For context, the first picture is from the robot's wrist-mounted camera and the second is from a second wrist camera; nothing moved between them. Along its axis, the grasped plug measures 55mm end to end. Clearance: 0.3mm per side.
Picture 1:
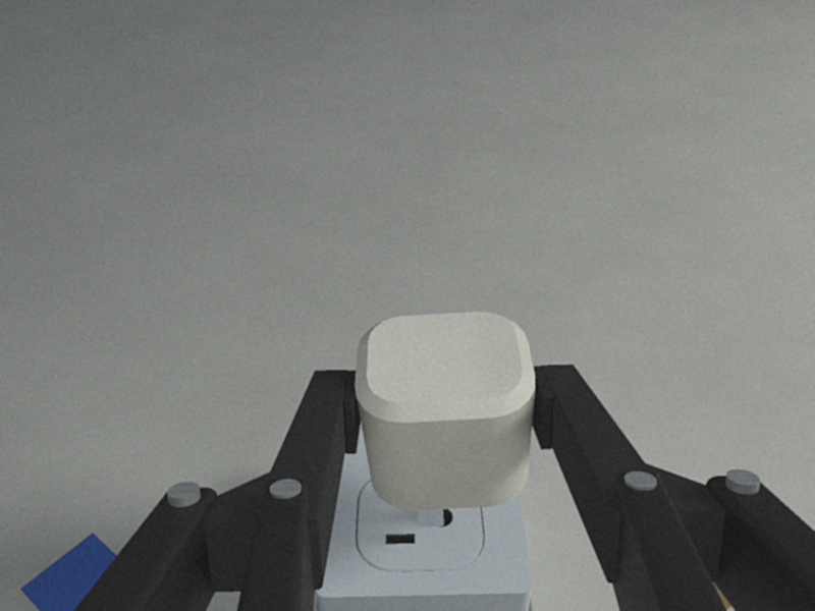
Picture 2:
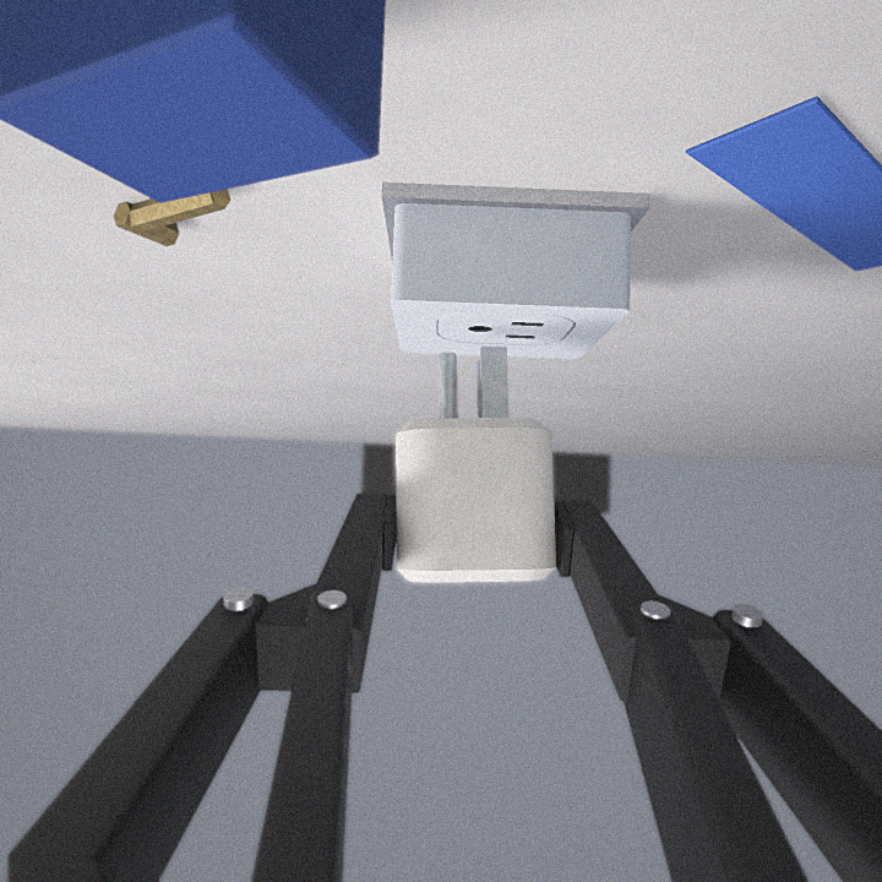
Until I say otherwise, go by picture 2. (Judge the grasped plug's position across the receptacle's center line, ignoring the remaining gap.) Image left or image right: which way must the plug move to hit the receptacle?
Image right
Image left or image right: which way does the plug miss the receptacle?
Image left
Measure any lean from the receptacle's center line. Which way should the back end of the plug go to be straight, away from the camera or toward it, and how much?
Away from the camera, 3 degrees.
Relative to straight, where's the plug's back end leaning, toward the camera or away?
It's leaning toward the camera.
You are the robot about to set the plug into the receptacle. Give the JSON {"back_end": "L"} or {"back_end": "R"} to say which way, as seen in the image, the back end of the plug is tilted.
{"back_end": "R"}
